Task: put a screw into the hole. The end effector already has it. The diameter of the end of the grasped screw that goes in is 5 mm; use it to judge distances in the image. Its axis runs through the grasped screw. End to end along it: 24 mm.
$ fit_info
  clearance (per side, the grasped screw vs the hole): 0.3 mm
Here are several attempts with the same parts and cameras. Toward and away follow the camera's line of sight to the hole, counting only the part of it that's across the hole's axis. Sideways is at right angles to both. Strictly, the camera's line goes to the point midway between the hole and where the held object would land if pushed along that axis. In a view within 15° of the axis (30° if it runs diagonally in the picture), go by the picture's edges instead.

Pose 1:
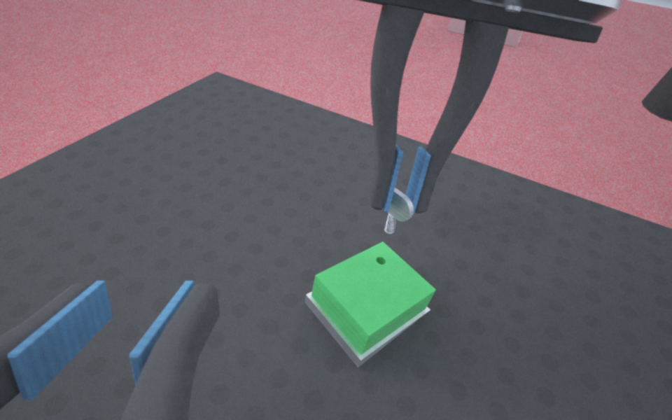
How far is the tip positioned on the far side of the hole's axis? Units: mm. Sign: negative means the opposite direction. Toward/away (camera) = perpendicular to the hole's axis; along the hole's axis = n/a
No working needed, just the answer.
-5.8

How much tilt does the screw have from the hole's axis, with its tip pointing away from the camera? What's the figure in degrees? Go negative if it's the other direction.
1
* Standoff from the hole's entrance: 27.1 mm

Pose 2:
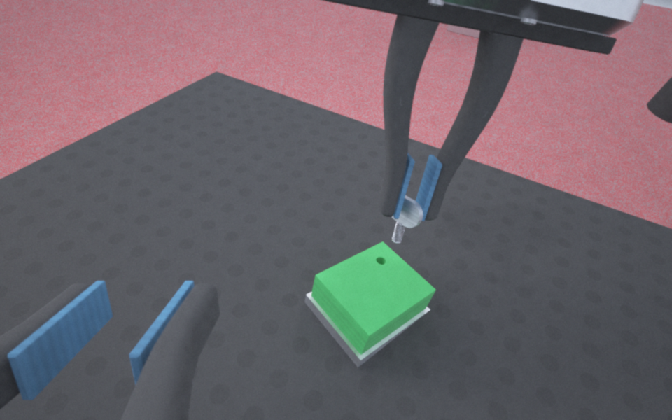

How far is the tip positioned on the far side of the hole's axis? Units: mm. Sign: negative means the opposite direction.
-8.5

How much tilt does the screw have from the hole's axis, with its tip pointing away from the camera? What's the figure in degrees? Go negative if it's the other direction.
-10
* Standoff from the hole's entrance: 24.9 mm

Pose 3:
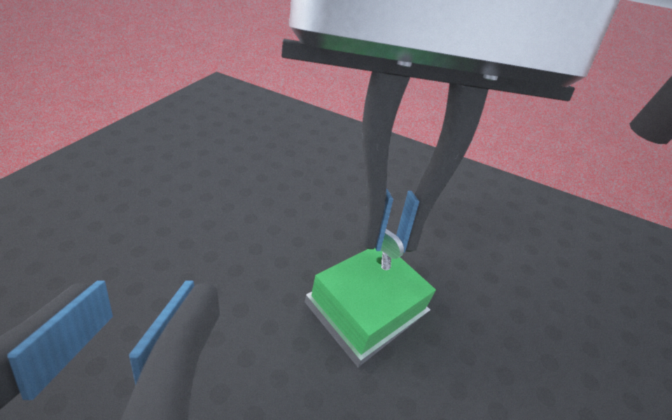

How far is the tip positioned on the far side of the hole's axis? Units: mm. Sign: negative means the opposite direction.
-8.2
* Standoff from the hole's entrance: 4.6 mm

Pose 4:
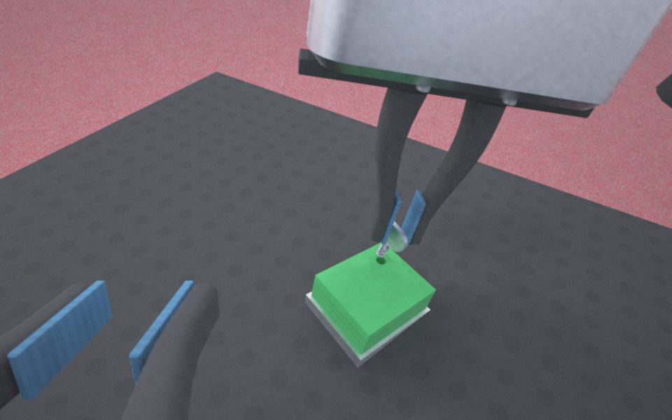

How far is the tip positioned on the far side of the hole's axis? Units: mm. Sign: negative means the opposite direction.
4.1

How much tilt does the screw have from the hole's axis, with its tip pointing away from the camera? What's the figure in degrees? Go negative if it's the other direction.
4
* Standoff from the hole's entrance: 1.0 mm

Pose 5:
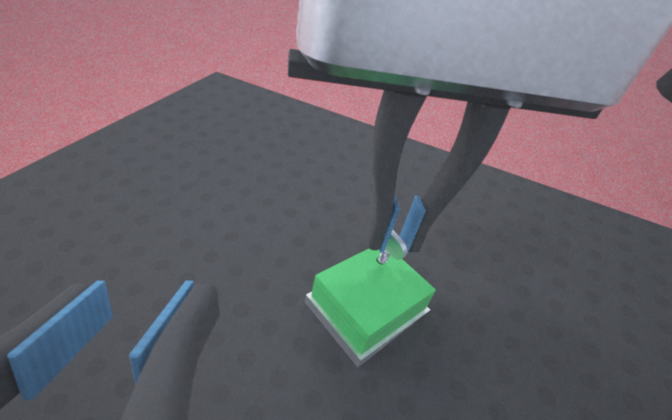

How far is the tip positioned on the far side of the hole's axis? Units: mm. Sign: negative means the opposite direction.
-3.1

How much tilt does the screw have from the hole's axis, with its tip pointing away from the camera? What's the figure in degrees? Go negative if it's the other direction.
11
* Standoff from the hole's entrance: 3.7 mm

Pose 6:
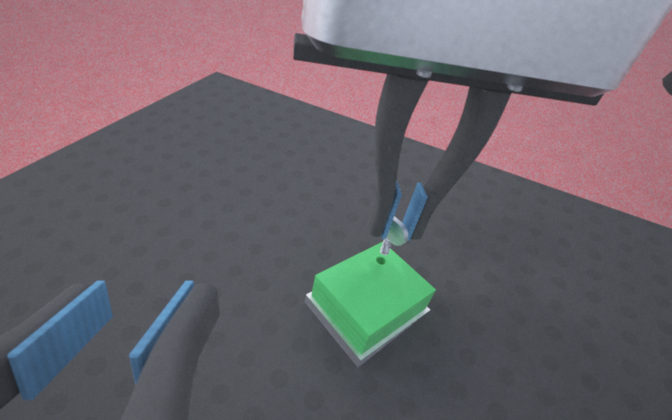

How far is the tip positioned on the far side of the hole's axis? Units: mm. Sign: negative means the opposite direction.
0.0

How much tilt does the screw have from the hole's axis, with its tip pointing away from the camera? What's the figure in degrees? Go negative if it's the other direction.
0
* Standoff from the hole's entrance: 6.7 mm
